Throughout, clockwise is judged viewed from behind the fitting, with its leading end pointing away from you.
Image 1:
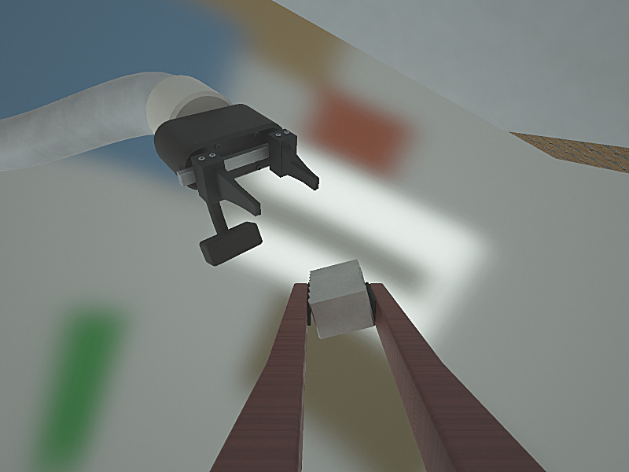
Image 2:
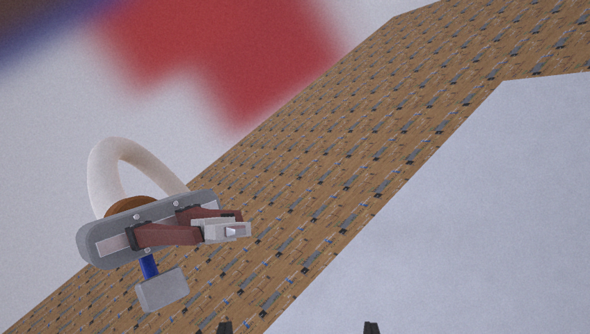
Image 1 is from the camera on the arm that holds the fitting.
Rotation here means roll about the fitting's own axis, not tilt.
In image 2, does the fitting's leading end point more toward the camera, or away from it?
Toward
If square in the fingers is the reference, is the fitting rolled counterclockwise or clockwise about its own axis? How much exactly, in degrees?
15 degrees counterclockwise
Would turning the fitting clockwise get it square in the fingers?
Yes
